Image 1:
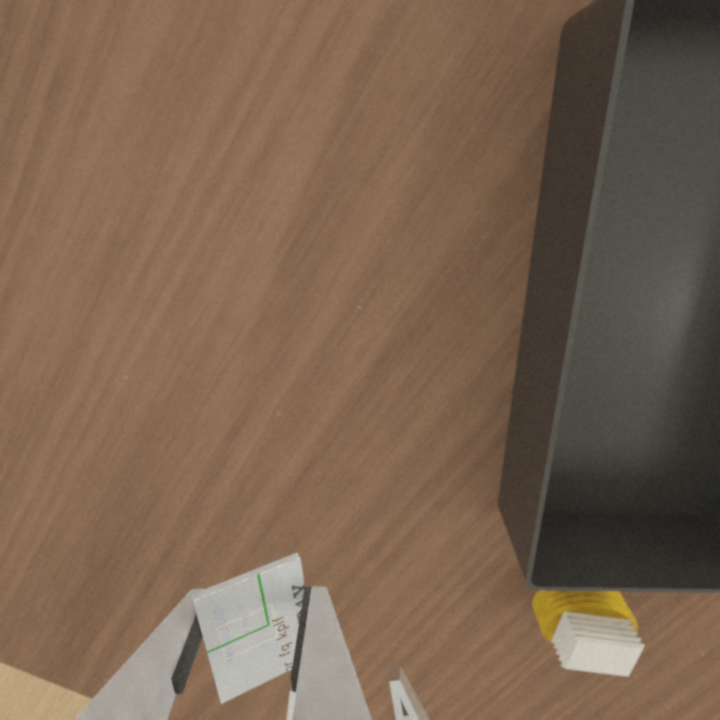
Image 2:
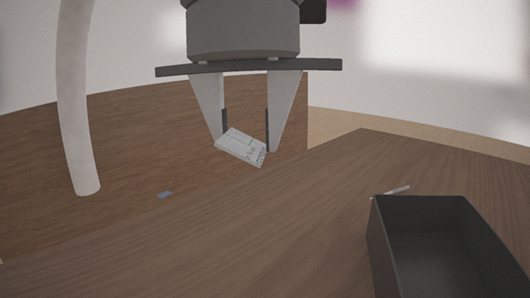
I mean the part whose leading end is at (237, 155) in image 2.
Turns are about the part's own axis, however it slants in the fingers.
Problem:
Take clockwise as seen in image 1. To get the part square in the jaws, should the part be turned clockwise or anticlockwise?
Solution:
Clockwise
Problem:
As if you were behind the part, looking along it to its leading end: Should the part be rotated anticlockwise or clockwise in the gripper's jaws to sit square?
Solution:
Clockwise
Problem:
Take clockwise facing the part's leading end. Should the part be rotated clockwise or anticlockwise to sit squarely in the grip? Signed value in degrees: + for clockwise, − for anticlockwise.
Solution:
-27
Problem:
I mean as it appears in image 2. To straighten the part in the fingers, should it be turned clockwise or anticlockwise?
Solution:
Anticlockwise
